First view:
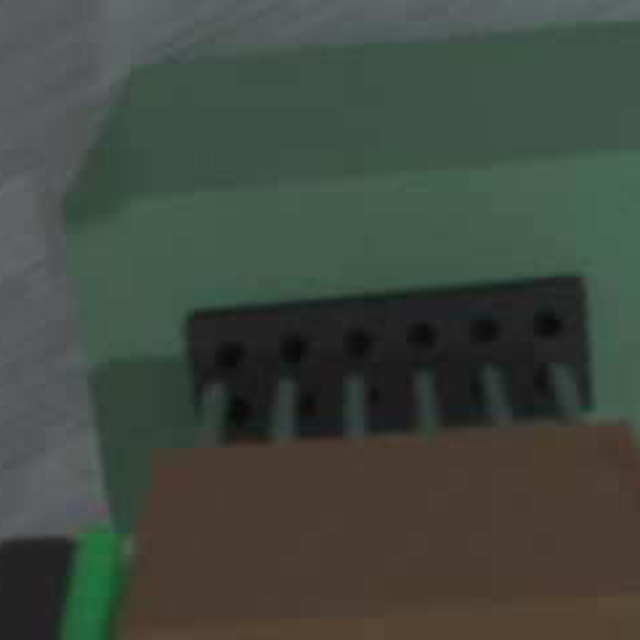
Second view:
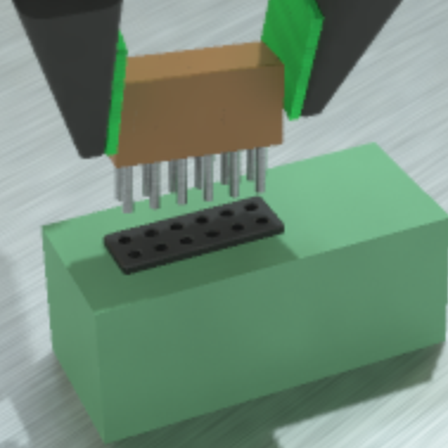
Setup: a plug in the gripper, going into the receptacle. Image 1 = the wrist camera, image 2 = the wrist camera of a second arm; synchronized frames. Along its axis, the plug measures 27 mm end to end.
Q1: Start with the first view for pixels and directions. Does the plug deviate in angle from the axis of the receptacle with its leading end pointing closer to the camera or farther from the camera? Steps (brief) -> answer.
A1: Leading end at [389, 417]
20 mm back along its center line: [406, 616]
If it were straight, that would be at [386, 637]
The difference has a component of 19.5 px closer to the camera
At about 14.37 px/mm, that's 19.5 / 14.37 = 1.4 mm
Its back end leans asin(1.4 / 20) = 4° that way, so its leading end points farther from the camera
Answer: Farther
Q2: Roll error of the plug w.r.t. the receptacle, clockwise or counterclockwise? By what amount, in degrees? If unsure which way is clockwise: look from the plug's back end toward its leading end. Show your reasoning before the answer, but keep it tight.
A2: Across its leading end, its midline runs from [217, 428] to [557, 407]
Matched to the receptacle, that would run from [218, 441] to [556, 394]
So it's rolled about 5° clockwise
Answer: Clockwise, 5°
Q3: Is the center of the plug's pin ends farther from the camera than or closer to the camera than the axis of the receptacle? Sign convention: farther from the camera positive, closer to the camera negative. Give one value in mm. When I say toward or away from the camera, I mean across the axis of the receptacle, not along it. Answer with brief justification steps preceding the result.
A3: The first view: leading end at [389, 417], receptacle at [391, 371]
The second view: leading end at [190, 194], receptacle at [194, 229]
Let g be the gap along the axis, d the offset away from the first view's camera, and s the offset to the right in the first view
s ≈ -0.1 mm
In the first view it looks 3.2 mm out along the axis: 0.57 g + 0.82 d = 3.2
In the second view it looks 6.4 mm out along the axis: 0.83 g - 0.53 d + 0.14 s = 6.4
Solving: g = 7.1 mm, d = -1.0 mm
Answer: -1.0
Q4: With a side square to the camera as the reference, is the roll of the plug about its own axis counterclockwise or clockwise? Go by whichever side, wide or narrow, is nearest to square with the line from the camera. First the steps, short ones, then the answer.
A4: Across its leading end, its midline runs from [217, 428] to [557, 407]
Square to the camera, that would run from [218, 438] to [557, 397]
So it's rolled about 4° clockwise
Answer: Clockwise
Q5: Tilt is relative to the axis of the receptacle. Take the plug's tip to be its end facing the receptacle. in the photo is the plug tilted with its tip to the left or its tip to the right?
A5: left
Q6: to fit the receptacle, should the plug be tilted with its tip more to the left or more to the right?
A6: right
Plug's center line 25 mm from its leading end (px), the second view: [190, 70]
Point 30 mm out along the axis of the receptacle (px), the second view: [188, 87]
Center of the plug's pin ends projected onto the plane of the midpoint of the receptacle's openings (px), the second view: [192, 226]
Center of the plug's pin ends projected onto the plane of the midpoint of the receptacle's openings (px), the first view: [390, 360]
